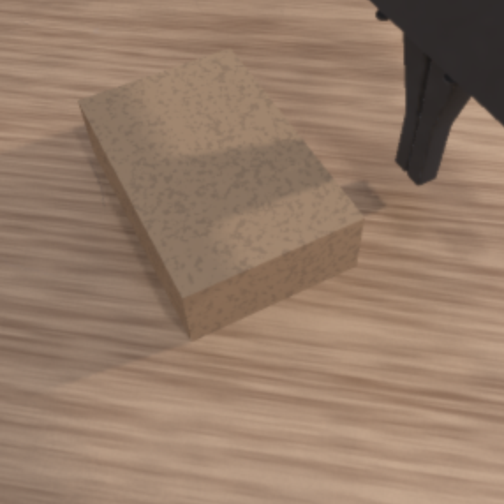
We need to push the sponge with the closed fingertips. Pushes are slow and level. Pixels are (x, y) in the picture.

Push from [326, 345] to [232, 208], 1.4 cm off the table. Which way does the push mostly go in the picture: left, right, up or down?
up

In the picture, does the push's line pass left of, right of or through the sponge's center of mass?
Through it

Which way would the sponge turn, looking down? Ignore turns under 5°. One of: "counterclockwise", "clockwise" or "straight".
straight
